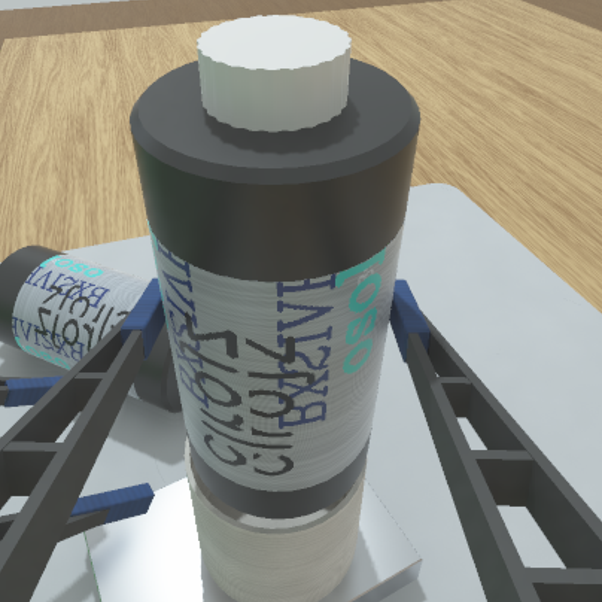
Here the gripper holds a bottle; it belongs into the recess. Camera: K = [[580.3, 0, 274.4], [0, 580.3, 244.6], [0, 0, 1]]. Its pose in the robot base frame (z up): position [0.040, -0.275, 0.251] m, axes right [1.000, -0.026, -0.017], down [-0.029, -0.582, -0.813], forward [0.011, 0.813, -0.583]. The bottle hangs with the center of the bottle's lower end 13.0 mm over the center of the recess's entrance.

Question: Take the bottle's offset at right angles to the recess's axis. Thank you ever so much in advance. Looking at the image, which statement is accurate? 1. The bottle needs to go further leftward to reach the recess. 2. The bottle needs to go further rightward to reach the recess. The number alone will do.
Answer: 1

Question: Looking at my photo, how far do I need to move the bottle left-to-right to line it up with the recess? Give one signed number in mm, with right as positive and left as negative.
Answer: -1.3 mm

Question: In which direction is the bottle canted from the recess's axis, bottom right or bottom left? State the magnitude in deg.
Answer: 0°

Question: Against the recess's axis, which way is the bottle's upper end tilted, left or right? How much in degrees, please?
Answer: 0°

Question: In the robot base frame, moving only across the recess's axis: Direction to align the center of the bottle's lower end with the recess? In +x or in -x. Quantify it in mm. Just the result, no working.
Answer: -x, 1.2 mm

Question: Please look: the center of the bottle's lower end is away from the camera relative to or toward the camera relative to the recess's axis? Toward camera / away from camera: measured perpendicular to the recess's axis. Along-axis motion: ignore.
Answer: Toward

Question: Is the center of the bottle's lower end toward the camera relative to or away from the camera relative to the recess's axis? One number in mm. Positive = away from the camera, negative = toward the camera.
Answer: -5.1

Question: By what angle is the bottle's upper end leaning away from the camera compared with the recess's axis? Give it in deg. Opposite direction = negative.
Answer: -3

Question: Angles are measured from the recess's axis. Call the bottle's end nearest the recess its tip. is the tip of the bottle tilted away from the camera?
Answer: yes

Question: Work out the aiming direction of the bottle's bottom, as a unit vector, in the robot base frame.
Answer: [0.00, 0.06, -1.00]

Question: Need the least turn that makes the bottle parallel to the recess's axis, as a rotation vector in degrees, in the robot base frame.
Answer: [-3, 0, 0]

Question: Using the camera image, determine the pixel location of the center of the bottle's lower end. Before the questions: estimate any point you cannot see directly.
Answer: (279, 434)

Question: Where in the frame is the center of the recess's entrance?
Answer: (275, 444)

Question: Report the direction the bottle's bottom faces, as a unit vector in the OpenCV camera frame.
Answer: [0.01, 0.78, 0.63]

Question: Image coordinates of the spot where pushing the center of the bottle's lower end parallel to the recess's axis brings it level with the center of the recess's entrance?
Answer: (279, 457)

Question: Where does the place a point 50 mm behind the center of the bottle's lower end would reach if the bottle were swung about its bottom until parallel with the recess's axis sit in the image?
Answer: (277, 326)
